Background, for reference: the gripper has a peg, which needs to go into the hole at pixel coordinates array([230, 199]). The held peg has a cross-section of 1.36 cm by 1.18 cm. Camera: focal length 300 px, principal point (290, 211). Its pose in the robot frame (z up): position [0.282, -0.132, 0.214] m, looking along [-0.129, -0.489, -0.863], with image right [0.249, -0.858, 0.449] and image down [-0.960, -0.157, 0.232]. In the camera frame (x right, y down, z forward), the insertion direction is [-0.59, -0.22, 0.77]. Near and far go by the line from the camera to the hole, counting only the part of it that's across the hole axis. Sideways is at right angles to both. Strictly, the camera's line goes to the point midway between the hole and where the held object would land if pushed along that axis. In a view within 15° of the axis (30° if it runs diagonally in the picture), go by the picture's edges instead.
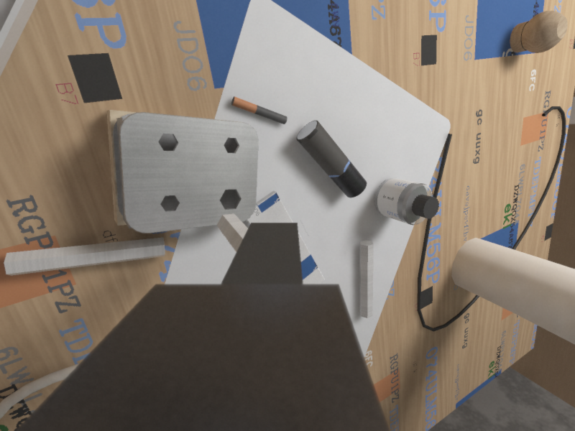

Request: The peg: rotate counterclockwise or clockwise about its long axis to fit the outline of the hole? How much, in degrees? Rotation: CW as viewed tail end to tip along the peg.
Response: 3 degrees clockwise
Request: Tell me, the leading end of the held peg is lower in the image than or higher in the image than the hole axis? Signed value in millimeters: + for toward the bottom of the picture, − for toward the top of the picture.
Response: 13.8
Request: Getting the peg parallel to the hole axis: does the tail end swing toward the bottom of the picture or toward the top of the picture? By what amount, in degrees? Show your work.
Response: Tip at (228, 223)
20 mm back along its center line: (239, 237)
If it were straight, that would be at (244, 233)
The difference has a component of 6.0 px toward the bottom of the picture
At about 1.93 px/mm, that's 6.0 / 1.93 = 3.1 mm
Its tail end leans asin(3.1 / 20) = 9° that way, so its tip points toward the top of the picture
So: 9 degrees up
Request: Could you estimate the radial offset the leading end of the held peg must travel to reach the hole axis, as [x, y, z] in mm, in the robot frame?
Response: [11.7, -8.8, -1.9]
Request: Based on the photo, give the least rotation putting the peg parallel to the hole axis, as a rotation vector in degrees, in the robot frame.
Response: [6, 7, 1]
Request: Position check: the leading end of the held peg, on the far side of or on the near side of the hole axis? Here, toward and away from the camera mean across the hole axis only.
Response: Near side
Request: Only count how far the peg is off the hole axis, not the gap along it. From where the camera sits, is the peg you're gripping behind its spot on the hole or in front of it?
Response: In front
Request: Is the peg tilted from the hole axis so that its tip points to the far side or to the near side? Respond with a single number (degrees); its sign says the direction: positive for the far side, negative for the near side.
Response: 4
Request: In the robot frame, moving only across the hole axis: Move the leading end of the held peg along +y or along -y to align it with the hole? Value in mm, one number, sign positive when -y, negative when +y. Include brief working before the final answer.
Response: Move toward the bottom of the picture ≈ -13.8 mm, along [-0.95, 0.29, 0.08]
Move to the far side ≈ 5.1 mm, along [-0.30, -0.94, -0.15]
y: -13.8 × 0.29 + 5.1 × -0.94 = -8.8 mm
So: 8.8
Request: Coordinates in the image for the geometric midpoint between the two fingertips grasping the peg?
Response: (274, 273)
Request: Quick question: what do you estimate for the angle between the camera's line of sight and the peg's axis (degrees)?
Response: 28
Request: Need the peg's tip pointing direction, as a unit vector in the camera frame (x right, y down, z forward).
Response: [-0.47, -0.33, 0.82]
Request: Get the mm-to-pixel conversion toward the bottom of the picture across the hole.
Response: 1.6
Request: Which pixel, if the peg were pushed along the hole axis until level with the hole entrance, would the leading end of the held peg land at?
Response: (214, 215)
